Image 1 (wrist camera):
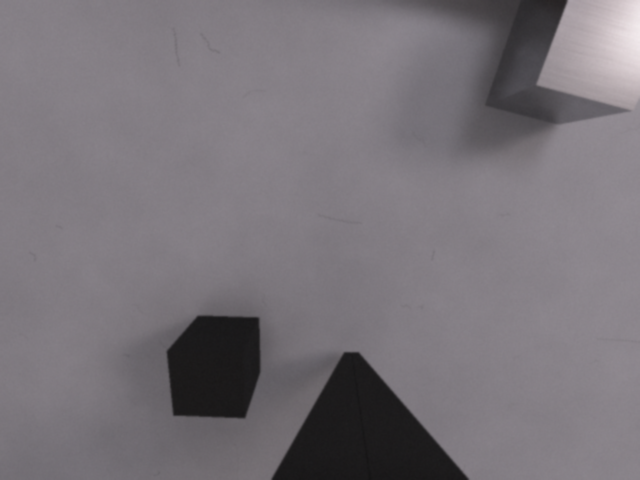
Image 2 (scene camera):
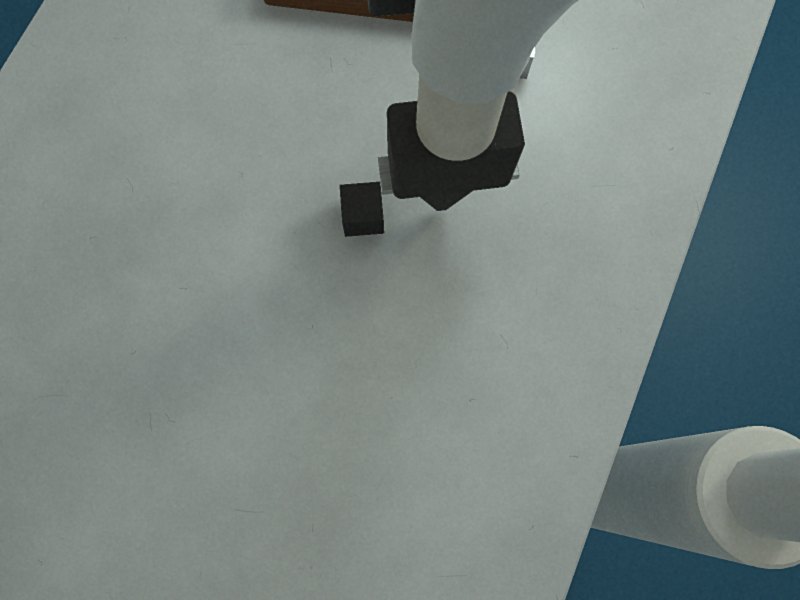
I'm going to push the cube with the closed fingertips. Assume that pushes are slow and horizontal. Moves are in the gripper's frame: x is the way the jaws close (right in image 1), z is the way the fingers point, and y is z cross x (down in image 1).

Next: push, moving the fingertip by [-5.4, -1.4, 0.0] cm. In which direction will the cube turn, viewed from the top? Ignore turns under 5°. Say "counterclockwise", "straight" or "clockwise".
counterclockwise
